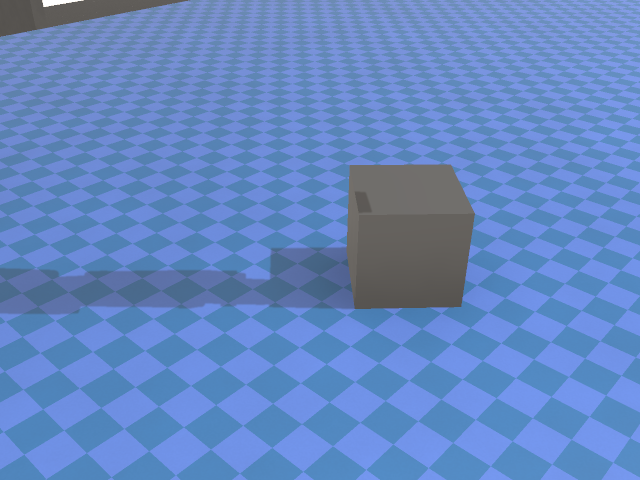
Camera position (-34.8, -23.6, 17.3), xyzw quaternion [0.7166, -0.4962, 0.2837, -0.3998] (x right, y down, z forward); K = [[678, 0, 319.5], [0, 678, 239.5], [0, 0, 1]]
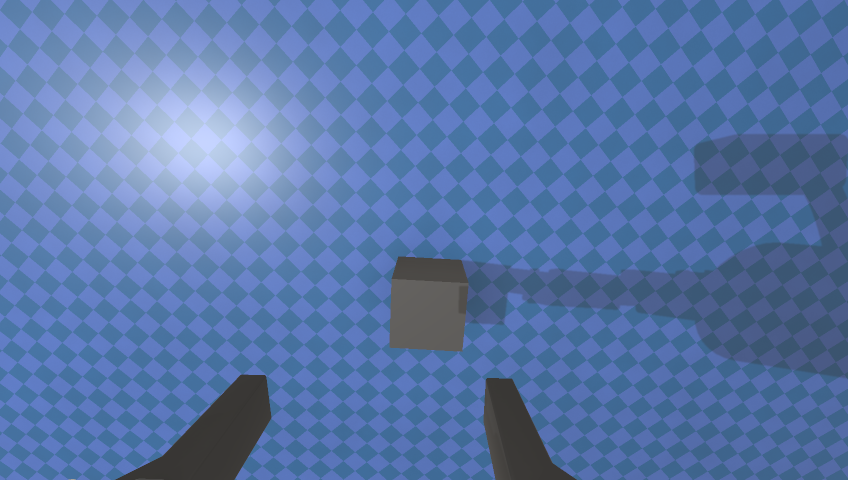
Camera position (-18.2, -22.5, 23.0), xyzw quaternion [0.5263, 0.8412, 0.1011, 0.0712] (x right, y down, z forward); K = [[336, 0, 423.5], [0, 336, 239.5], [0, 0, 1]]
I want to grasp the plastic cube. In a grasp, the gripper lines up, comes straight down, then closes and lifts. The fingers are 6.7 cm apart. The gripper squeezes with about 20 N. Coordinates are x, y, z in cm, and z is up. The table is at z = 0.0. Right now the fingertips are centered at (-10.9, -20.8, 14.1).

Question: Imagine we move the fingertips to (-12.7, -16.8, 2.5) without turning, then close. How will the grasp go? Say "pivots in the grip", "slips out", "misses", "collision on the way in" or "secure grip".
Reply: collision on the way in

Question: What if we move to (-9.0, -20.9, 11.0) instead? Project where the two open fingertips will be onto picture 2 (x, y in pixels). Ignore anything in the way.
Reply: (286, 379) and (447, 381)

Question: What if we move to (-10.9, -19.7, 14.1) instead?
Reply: (301, 410) and (515, 413)

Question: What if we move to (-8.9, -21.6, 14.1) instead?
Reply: (224, 436) and (432, 440)
